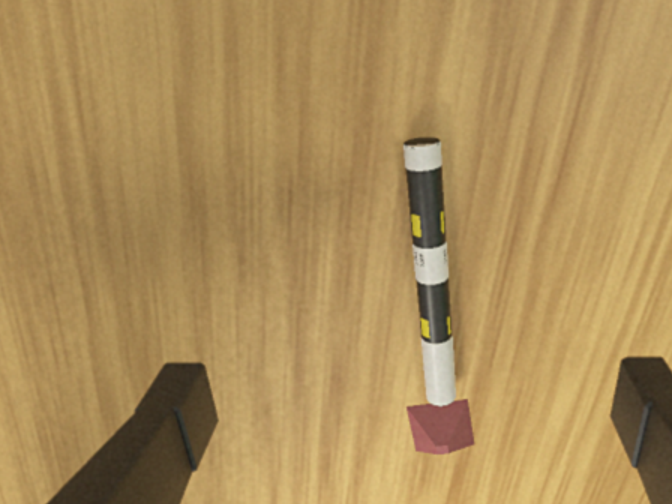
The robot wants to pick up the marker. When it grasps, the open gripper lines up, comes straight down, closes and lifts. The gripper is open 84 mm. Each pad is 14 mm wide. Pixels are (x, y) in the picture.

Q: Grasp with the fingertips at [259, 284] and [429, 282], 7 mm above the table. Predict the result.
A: A finger hits the marker on the way in.
